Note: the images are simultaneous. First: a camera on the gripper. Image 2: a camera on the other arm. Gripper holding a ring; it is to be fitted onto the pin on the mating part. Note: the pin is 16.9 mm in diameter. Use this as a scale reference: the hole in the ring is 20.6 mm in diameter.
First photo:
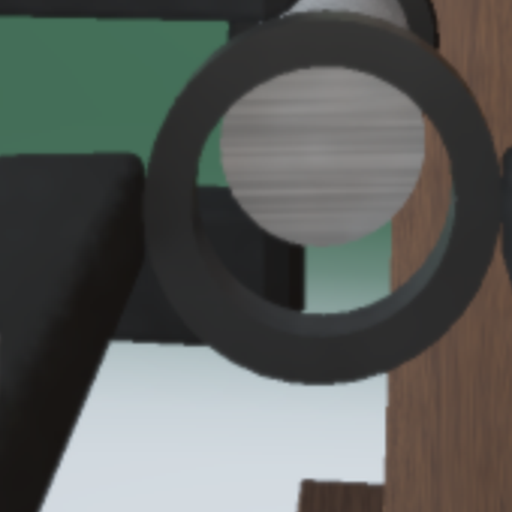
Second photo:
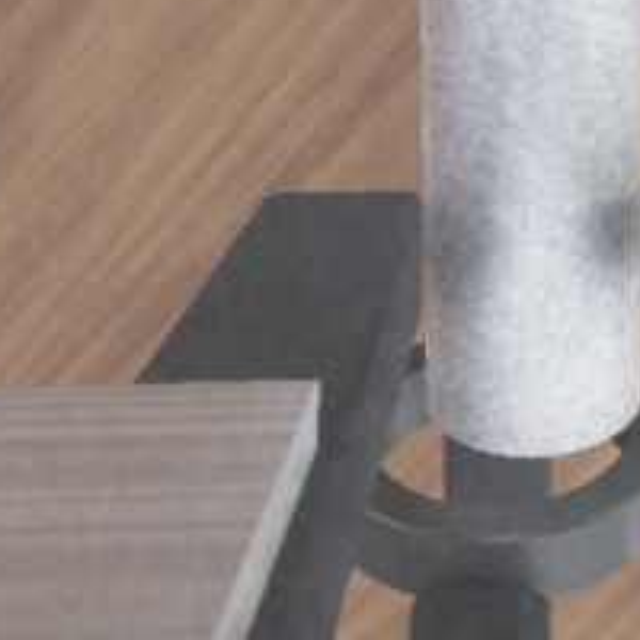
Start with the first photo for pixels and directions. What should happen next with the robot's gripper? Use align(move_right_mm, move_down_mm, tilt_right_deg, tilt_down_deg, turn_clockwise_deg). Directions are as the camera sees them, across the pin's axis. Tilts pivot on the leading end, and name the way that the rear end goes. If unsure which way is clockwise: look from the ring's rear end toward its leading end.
align(-0.2, -2.7, 0, 0, 0)
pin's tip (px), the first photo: (323, 142)
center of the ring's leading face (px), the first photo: (324, 183)
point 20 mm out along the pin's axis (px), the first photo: (316, 207)
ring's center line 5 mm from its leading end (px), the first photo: (323, 200)
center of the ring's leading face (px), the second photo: (501, 422)
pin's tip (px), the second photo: (535, 391)
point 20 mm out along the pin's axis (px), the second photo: (536, 619)
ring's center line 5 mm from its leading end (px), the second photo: (501, 479)
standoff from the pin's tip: 0.003 m
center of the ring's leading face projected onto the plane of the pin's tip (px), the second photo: (500, 390)
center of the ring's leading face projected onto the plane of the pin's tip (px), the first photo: (325, 175)
